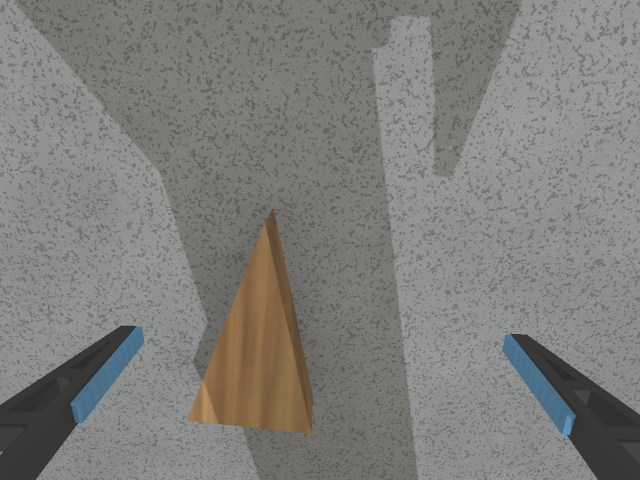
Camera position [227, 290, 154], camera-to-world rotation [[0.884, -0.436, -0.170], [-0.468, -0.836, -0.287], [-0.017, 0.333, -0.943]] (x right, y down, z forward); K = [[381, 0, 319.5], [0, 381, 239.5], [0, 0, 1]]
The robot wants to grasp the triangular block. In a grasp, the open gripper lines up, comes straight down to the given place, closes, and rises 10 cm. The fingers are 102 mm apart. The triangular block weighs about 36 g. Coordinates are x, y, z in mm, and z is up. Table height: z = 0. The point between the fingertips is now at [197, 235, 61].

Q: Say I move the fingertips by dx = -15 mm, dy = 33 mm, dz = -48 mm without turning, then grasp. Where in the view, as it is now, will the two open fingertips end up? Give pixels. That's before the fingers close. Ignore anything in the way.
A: [118, 214] and [382, 219]

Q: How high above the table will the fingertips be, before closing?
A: 13 mm

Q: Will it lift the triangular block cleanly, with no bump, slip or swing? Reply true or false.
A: true

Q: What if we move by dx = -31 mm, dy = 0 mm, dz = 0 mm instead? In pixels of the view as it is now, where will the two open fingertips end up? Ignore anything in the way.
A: [60, 374] and [402, 382]

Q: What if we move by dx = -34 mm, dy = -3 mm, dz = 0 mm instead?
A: [59, 385] and [397, 393]
